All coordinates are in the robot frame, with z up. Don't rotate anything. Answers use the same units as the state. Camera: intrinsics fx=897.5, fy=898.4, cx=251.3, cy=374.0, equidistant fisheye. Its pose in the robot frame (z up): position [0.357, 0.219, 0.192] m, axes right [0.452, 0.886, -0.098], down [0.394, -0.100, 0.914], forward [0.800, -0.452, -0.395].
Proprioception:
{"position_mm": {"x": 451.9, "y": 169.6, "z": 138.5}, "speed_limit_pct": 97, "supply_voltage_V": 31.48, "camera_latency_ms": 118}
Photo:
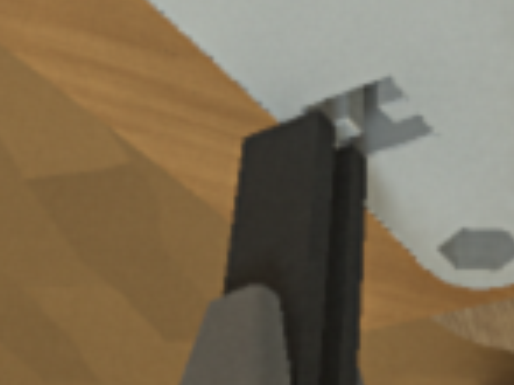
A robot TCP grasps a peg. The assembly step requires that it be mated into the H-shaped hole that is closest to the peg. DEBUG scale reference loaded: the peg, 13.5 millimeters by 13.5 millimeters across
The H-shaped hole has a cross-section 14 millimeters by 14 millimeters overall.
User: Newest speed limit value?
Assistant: 97%
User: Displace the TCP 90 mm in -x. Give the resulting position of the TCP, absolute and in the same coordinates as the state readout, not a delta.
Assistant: {"x": 361.9, "y": 169.6, "z": 138.5}
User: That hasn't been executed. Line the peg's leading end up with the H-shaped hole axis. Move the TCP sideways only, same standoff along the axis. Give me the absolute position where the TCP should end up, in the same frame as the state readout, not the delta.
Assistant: {"x": 450.6, "y": 180.3, "z": 138.5}
